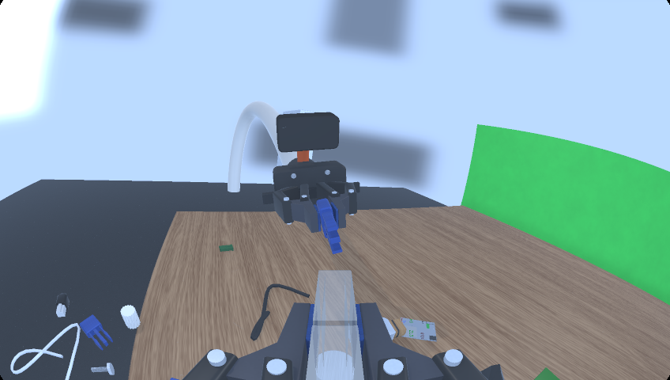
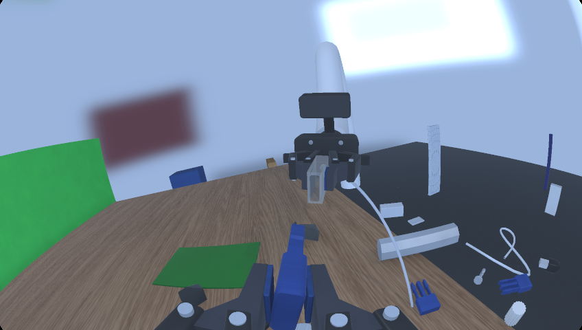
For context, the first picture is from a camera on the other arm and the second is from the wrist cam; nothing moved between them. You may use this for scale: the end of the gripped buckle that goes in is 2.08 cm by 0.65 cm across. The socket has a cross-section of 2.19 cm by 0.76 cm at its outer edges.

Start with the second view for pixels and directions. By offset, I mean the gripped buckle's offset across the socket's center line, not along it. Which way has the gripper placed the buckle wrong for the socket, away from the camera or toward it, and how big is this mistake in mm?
Away from the camera, 1.9 mm.
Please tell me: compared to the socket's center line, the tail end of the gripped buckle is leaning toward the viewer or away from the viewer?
toward
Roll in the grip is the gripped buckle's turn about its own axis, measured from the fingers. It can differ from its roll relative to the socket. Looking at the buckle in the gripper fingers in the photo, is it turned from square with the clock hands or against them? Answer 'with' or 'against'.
with
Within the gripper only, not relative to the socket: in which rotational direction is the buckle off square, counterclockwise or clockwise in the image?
Clockwise
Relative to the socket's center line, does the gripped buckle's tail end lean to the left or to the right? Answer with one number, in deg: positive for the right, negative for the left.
8
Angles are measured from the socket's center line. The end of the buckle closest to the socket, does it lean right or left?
It leans left.
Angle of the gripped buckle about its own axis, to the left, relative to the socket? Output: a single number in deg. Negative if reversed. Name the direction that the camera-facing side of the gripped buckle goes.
-10
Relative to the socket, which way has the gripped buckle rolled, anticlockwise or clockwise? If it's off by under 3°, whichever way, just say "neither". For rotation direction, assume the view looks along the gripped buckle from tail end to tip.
clockwise
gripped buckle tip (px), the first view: [335, 240]
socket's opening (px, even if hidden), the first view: [335, 297]
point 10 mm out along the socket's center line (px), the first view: [335, 283]
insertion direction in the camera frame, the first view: [0.00, 0.20, -0.98]
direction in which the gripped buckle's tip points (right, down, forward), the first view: [0.18, 0.28, -0.94]
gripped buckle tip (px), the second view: [295, 240]
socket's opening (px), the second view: [314, 188]
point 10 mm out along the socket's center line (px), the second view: [312, 194]
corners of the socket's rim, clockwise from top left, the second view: [309, 175], [319, 175], [319, 201], [310, 201]
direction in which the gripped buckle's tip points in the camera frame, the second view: [0.08, -0.22, 0.97]
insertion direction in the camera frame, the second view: [0.26, -0.30, 0.92]
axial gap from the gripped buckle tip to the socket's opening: 61.2 mm
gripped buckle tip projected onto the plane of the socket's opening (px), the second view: [314, 191]
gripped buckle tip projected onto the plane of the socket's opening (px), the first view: [335, 301]
